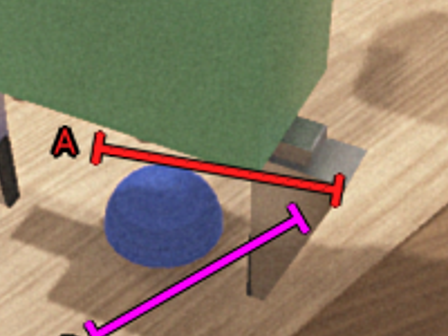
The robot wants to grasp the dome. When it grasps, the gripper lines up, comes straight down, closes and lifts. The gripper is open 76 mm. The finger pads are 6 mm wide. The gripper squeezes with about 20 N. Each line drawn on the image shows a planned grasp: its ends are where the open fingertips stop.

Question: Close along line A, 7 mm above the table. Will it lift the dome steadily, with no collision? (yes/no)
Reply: no
